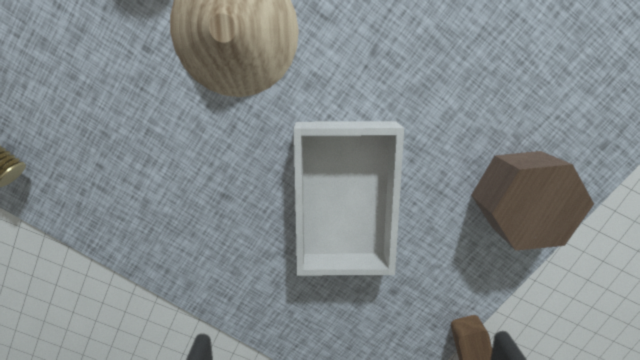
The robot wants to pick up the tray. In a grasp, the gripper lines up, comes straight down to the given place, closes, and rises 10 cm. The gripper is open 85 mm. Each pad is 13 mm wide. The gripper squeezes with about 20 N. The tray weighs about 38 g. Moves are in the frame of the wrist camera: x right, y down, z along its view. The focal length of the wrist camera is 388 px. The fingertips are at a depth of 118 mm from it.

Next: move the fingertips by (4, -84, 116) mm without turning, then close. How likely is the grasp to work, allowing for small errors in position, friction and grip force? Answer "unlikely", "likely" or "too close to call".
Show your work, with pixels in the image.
Open fingertips: (272, 127) and (413, 126)
Their height above the table: 9 mm
Way in: clear.
The fingers overlap it by 15 mm from their tips.
Width at the pads: 62 mm
Once gripped, the pads press on it head-on.
Weight: about 38 g
Center of mass: (345, 197), 45 mm horizontally from the middle of where it's gripped
The pads can hold that.
Answer: likely

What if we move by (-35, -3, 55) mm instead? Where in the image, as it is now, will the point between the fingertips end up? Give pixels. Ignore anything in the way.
(263, 288)

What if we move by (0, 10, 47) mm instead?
(343, 325)

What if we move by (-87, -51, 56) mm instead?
(147, 180)

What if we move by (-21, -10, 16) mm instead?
(288, 300)

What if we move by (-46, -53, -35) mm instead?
(151, 171)
